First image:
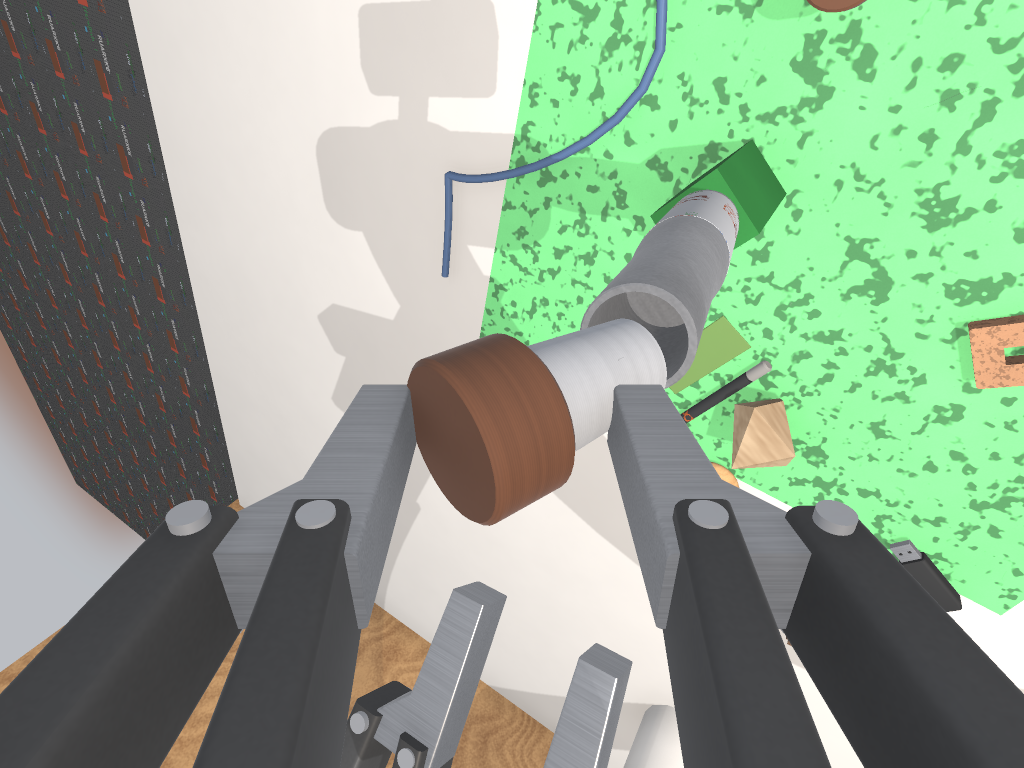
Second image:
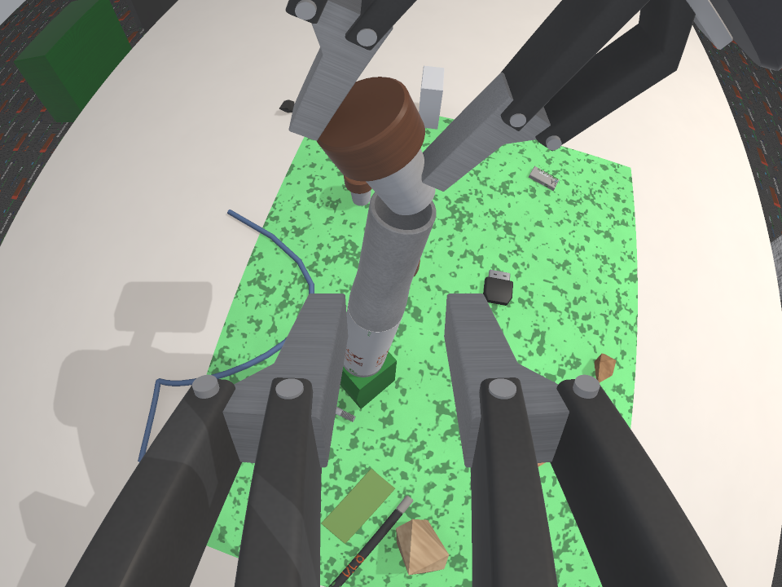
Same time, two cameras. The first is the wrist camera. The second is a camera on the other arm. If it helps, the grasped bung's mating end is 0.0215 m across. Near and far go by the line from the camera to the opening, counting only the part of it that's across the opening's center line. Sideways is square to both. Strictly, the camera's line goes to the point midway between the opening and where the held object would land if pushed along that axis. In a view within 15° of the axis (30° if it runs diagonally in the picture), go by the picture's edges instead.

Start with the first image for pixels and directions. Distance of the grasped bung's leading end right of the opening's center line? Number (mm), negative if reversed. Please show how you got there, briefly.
Leading end at [630, 362], opening at [635, 341]
Gap along the axis ≈ 9.2 mm
Pushed straight in, it lands at [639, 347]
Its miss has a component of 5.8 px right
Scale that way ≈ 4.63 px/mm
Offset = 5.8 / 4.63 = 1.3 mm
So: 1.3

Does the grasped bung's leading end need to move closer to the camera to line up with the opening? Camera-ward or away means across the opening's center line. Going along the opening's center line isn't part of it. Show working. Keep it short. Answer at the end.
The first image: leading end at [630, 362], opening at [635, 341]
The second image: leading end at [410, 193], opening at [403, 206]
Let g be the gap along the axis, d the offset away from the first image's camera, and s the offset to the right in the first image
s ≈ 1.3 mm
In the first image it looks 4.3 mm out along the axis: 0.38 g + 0.92 d - 0.01 s = 4.3
In the second image it looks 5.5 mm out along the axis: 0.68 g - 0.73 d - 0.09 s = 5.5
Solving: g = 9.2 mm, d = 0.9 mm
So: yes

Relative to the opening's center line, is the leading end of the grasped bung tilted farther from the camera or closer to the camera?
closer
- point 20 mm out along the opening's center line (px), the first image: [615, 376]
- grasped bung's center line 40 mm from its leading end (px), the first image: [467, 436]
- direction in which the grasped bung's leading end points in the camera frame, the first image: [0.80, -0.33, 0.50]
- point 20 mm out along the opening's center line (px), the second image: [414, 169]
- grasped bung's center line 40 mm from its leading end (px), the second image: [364, 118]
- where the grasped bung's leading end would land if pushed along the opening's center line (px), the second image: [405, 209]

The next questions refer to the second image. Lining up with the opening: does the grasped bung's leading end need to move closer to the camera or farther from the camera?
farther

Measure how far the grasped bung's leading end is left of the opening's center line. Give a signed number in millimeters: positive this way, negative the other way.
-1.2

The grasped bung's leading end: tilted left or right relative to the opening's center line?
right

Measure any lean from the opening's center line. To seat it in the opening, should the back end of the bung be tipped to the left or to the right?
right
